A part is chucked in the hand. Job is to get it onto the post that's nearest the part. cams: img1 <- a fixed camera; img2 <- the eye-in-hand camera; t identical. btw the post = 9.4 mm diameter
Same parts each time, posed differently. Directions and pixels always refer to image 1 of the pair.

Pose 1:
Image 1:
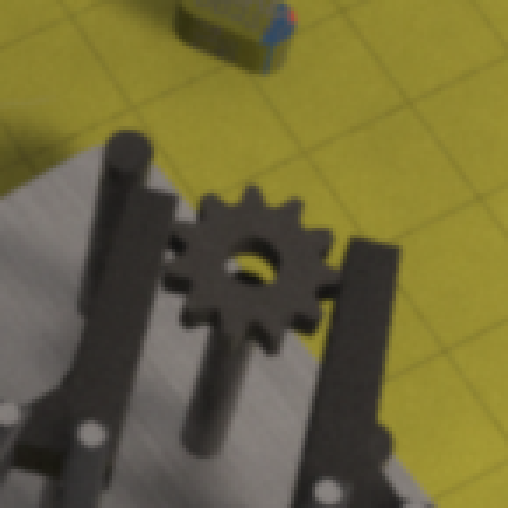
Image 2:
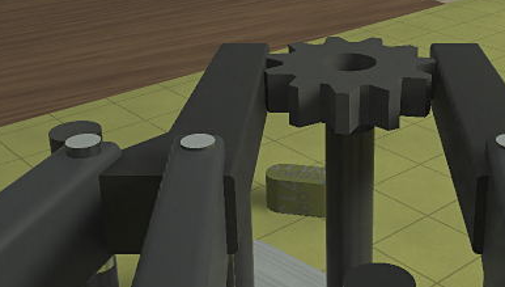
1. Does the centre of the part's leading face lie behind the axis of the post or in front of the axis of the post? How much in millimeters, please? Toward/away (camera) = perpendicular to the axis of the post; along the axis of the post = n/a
In front, 0.2 mm
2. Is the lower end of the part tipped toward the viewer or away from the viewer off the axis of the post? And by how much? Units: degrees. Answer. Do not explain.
0.0°
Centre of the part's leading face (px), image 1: [247, 279]
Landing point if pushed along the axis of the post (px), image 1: [244, 293]

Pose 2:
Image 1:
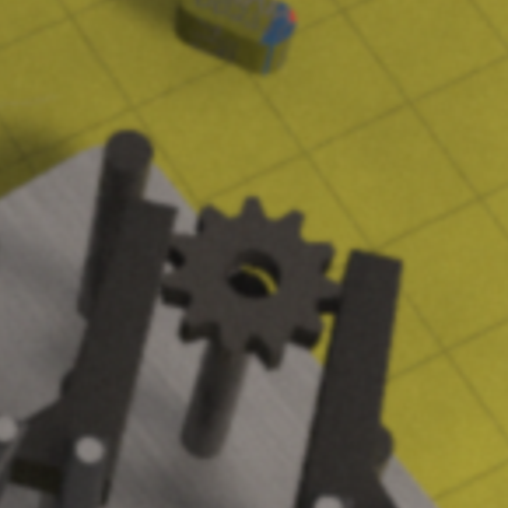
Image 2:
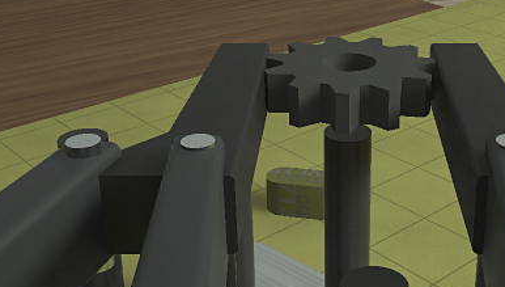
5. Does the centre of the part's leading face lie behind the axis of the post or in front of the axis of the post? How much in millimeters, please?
In front, 4.8 mm
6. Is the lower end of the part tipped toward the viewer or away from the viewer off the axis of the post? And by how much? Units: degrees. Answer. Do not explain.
0.0°
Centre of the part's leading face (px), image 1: [247, 292]
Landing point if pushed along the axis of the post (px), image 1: [241, 315]

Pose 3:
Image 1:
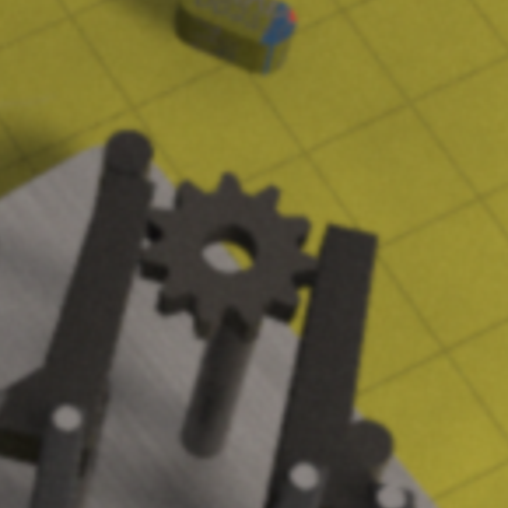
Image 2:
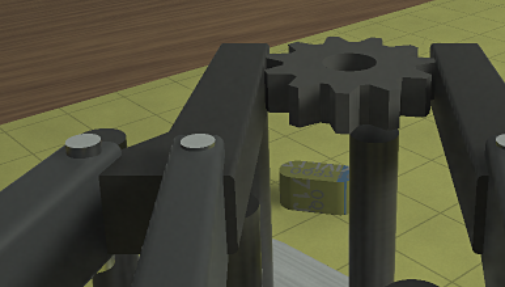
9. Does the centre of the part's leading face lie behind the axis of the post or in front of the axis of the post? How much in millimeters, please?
Behind, 0.2 mm
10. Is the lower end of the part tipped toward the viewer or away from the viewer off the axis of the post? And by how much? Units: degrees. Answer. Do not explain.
Toward, 1.1°
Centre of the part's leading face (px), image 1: [224, 267]
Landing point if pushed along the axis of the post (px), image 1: [220, 284]
